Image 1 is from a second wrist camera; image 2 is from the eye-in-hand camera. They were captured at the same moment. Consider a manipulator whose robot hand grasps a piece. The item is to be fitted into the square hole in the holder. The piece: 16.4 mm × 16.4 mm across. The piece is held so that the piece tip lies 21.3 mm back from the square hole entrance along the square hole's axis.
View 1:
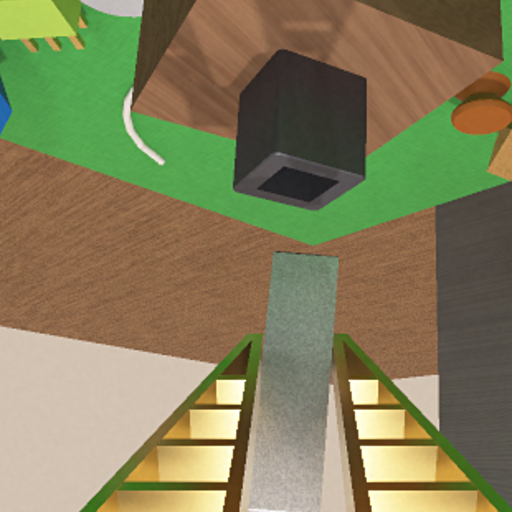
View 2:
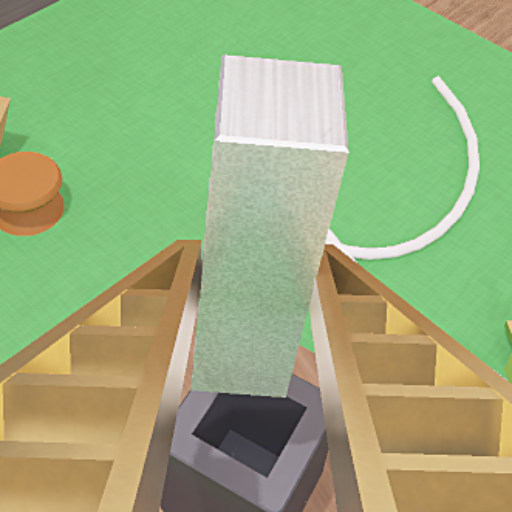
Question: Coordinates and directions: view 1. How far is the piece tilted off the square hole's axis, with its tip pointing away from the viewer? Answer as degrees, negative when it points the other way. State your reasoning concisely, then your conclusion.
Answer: If it were straight, the piece would be seen about 72° from end-on
It's seen about 71° from end-on
Its tail end leans 72 - 71 = 1° toward the viewer, so its tip points away from the viewer
Answer: 1

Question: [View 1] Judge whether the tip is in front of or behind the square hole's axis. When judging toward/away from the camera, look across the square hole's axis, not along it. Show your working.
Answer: View 1: tip at [305, 263], square hole at [297, 185]
View 2: tip at [239, 353], square hole at [250, 420]
Let g be the gap along the axis, d the offset away from view 1's camera, and s the offset to the right in view 1
s ≈ 3.1 mm
In view 1 it looks 20.1 mm out along the axis: 0.91 g + 0.41 d = 20.1
In view 2 it looks 11.2 mm out along the axis: 0.47 g + 0.88 d - 0.06 s = 11.2
Solving: g = 21.4 mm, d = 1.5 mm
Answer: behind

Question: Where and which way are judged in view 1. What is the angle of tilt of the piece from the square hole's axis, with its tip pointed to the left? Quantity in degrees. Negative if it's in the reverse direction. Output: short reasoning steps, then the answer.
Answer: Tip at [305, 263]
50 mm back along its center line: [288, 460]
If it were straight, that would be at [298, 460]
The difference has a component of 9.6 px to the left
At about 4.16 px/mm, that's 9.6 / 4.16 = 2.3 mm
Its tail end leans asin(2.3 / 50) = 3° that way, so its tip points to the right
Answer: -3

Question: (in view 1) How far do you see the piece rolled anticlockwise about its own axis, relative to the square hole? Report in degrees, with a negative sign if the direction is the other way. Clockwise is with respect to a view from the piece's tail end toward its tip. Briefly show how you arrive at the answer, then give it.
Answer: Across its tip, its midline runs from [276, 260] to [335, 265]
Matched to the square hole, that would run from [279, 256] to [331, 269]
So it's rolled about 28° anticlockwise
Answer: 28
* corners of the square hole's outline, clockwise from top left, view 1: [256, 189], [283, 166], [340, 181], [309, 202]
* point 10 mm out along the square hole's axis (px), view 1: [295, 220]
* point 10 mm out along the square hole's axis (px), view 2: [253, 394]
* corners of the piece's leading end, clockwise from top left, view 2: [199, 313], [282, 320], [282, 395], [193, 389]
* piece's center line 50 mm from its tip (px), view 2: [271, 162]
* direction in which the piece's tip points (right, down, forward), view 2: [-0.09, 0.70, 0.70]
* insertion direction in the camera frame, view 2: [-0.04, 0.71, 0.70]
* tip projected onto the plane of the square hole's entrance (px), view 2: [235, 411]
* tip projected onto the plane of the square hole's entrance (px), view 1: [308, 188]
